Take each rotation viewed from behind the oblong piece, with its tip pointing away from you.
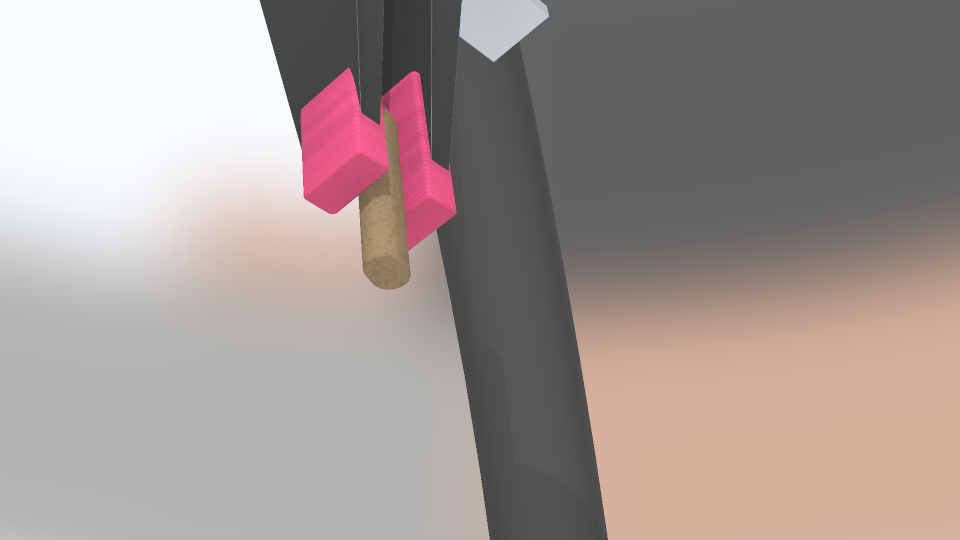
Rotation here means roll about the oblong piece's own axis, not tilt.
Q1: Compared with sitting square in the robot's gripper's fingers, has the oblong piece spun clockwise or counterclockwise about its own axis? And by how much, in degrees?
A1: Counterclockwise, 17.8 degrees
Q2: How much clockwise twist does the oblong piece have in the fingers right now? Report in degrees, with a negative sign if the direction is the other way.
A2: -17.8
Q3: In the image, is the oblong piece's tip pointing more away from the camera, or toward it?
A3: Toward
